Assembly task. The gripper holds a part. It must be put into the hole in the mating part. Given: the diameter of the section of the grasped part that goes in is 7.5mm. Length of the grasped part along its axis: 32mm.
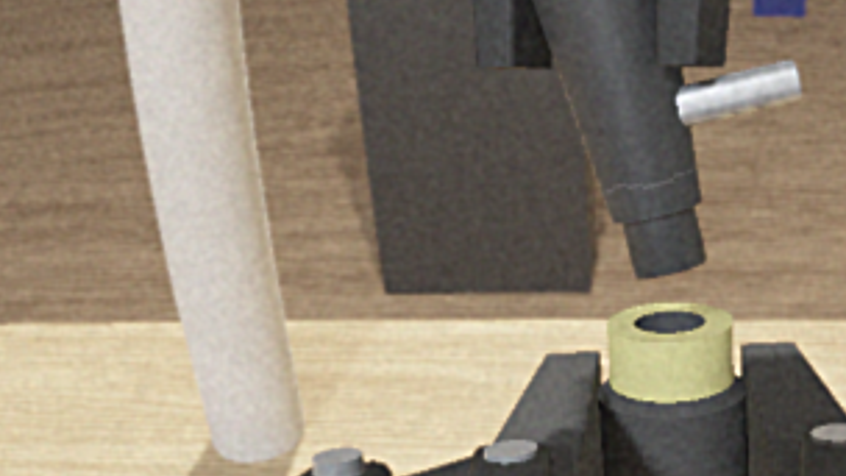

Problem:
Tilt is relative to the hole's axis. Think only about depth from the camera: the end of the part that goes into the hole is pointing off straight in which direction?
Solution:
Toward the camera
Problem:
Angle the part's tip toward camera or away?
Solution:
away
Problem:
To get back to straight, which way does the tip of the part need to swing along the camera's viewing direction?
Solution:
Away from the camera
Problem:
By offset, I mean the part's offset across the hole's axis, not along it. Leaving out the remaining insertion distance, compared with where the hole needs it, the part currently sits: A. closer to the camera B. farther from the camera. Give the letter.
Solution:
A
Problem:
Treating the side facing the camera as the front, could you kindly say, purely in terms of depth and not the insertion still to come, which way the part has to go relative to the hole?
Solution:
Toward the back
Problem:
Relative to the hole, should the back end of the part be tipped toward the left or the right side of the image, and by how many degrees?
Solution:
Toward the right side, 12 degrees
